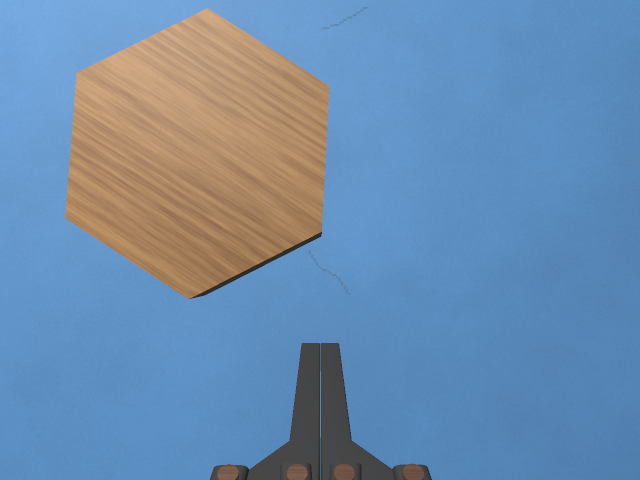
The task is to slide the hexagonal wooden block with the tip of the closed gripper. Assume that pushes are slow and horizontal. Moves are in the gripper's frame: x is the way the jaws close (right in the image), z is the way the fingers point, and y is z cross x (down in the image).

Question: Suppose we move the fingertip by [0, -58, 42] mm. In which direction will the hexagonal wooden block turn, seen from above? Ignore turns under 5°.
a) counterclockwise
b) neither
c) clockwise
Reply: a

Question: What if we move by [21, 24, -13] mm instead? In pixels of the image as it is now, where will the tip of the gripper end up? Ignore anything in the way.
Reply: [390, 452]
